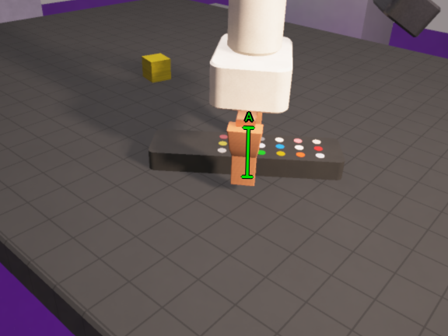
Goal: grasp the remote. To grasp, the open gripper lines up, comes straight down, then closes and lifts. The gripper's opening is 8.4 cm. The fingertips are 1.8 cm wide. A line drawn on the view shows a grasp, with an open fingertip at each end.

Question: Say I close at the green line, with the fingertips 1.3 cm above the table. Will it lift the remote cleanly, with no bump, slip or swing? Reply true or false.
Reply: true
